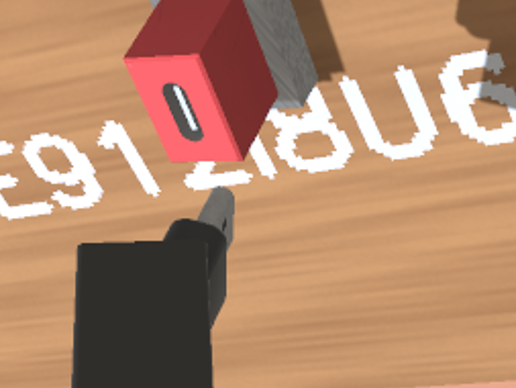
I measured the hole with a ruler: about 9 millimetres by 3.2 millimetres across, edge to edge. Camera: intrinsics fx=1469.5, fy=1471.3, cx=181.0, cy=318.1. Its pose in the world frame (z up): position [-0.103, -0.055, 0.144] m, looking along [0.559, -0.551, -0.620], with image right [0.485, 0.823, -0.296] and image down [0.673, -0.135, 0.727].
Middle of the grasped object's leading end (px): (223, 213)
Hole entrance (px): (182, 112)
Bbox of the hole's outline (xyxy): [162, 82, 203, 141]
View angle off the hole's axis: 47.8°
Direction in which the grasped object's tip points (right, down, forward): [0.36, -0.71, 0.61]
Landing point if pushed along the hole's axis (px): (287, 91)

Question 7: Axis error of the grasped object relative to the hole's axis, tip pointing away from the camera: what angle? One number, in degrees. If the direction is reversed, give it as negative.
2.1

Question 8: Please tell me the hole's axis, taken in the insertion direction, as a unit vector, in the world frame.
[0.01, 0.09, -1.00]

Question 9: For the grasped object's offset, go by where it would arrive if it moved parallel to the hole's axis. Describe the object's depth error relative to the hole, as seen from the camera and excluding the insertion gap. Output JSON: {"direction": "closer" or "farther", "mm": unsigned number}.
{"direction": "closer", "mm": 11.5}

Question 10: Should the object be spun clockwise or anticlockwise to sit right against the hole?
anticlockwise

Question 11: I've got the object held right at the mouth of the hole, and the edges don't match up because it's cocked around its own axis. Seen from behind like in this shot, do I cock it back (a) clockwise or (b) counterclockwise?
b

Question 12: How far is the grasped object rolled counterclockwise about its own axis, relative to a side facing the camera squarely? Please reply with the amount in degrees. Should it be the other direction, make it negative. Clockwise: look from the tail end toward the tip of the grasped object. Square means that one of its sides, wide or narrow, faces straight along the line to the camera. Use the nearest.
18.1

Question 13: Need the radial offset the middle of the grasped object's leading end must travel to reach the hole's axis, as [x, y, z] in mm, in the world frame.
[0.1, -14.8, -1.3]

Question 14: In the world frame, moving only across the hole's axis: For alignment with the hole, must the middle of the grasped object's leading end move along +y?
No

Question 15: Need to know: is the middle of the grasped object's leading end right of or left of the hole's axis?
Right

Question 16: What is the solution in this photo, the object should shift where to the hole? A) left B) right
A
